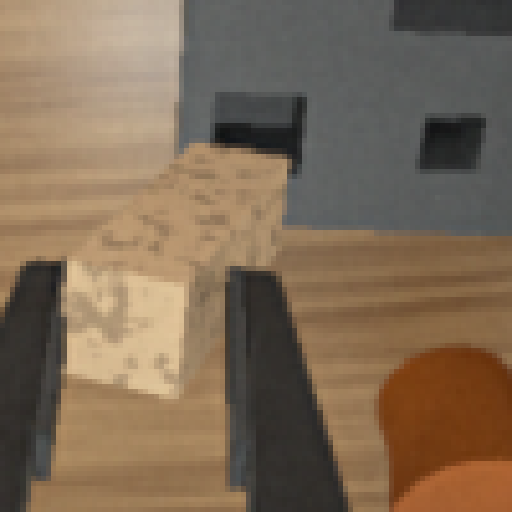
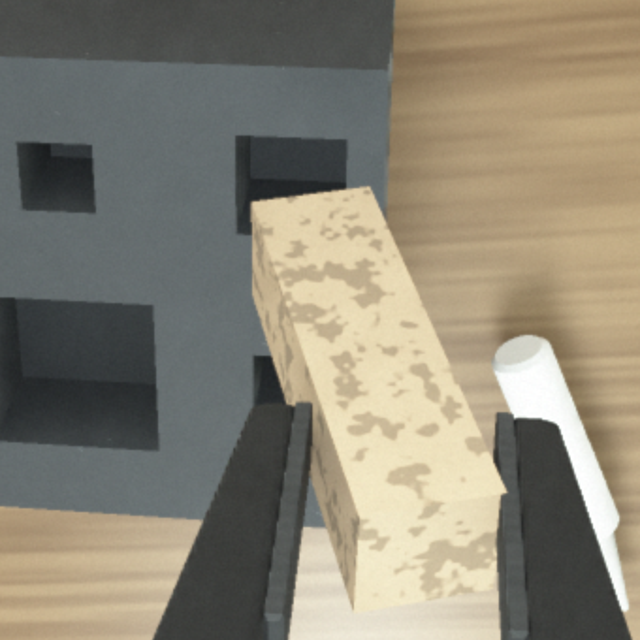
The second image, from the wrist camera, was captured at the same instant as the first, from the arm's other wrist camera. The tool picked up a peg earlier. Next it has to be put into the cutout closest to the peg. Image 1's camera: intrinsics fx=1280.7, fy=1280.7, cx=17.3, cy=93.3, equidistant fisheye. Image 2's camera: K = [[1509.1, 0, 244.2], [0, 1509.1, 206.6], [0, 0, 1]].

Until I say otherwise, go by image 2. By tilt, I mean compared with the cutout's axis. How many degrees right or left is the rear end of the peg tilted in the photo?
20° right.

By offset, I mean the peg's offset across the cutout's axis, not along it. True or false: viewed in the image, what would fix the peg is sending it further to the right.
False

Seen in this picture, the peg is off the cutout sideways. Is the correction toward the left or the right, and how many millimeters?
Toward the left, 3.7 mm

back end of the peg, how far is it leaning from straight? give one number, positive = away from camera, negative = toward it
+8°

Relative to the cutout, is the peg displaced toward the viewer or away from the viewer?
Toward the viewer

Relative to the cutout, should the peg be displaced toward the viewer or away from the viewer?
Away from the viewer

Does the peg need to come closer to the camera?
No.
